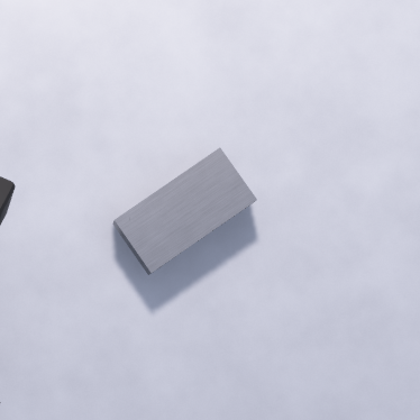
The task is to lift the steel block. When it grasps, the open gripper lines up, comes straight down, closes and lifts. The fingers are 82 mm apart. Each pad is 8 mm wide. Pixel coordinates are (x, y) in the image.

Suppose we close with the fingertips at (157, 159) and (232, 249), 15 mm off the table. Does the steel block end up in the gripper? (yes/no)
yes
